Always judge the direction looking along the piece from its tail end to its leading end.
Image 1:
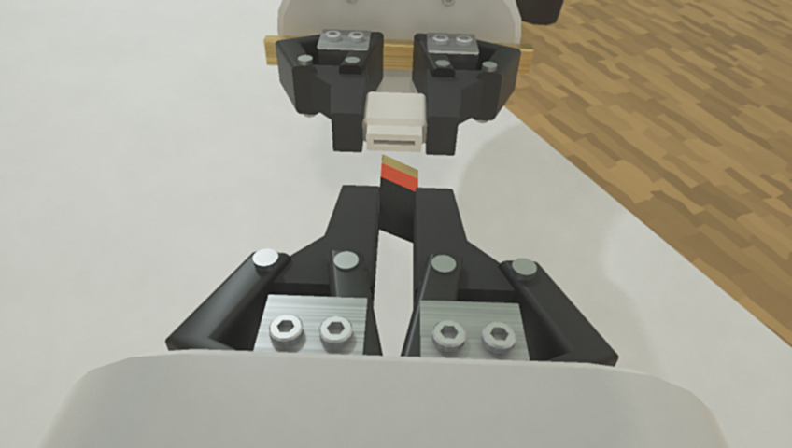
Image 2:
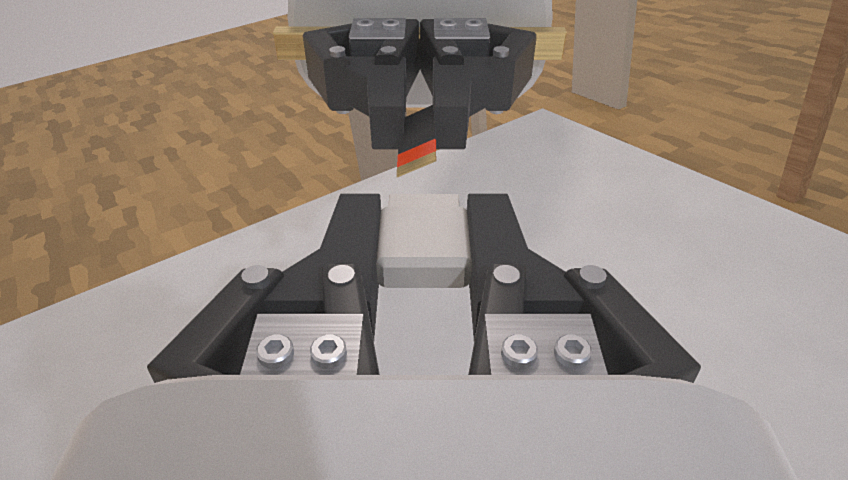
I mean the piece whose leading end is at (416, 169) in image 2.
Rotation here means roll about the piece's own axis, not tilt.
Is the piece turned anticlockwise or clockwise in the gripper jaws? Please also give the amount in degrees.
clockwise, 26°
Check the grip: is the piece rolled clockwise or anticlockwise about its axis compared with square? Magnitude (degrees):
clockwise, 26°
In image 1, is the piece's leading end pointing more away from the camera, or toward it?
away
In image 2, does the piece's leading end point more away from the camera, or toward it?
toward
